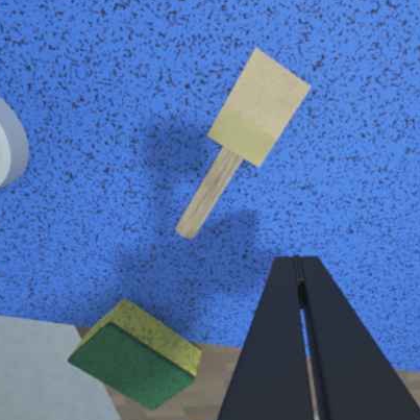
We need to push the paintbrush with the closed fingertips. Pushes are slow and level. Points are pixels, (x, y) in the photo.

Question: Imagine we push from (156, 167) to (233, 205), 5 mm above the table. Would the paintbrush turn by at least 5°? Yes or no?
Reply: Yes
